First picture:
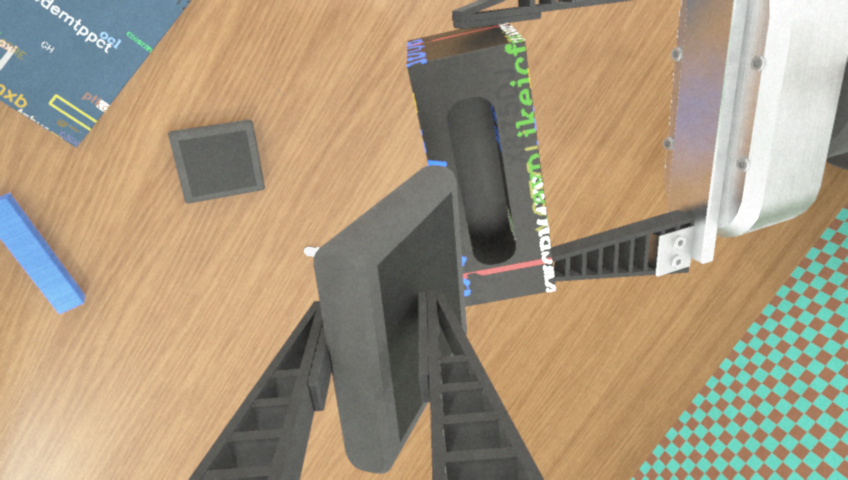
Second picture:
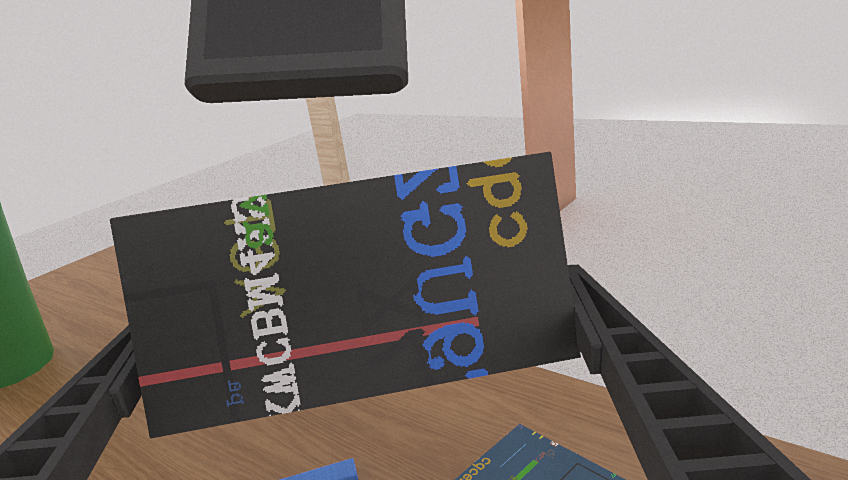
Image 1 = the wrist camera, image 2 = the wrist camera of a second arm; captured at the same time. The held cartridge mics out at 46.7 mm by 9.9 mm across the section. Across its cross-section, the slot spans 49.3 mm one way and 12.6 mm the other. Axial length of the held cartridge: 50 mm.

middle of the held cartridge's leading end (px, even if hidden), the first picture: (444, 256)
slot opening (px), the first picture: (483, 186)
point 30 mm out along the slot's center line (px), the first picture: (497, 237)
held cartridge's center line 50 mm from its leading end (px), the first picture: (352, 371)
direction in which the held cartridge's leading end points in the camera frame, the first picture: [0.36, -0.38, 0.85]
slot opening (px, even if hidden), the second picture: (344, 187)
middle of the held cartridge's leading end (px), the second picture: (297, 89)
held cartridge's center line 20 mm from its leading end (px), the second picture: (298, 9)
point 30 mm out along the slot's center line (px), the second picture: (318, 30)
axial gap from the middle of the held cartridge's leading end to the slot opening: 22.6 mm
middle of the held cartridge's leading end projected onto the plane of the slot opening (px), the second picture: (315, 195)
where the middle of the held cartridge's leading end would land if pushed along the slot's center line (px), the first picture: (440, 216)
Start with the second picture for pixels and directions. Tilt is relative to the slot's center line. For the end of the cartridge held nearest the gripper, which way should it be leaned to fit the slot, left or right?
left
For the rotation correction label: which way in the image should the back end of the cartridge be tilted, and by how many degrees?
Left, 9°
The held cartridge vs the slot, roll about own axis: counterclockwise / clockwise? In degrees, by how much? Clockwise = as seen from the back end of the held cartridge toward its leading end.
clockwise, 6 degrees
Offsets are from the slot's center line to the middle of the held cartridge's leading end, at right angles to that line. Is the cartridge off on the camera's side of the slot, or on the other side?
the other side
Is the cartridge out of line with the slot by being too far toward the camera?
No
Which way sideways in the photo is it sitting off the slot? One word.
left
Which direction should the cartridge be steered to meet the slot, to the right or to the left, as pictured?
It should be steered to the right.
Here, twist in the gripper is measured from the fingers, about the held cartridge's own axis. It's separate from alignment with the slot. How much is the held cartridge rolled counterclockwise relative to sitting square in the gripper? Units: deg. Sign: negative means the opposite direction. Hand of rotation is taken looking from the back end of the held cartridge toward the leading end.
-1
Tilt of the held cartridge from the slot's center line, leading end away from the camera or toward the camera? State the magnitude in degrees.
toward, 20 degrees
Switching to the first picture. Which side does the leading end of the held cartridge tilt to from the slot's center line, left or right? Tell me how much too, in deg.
right, 20 degrees
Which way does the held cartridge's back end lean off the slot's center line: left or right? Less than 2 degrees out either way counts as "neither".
left
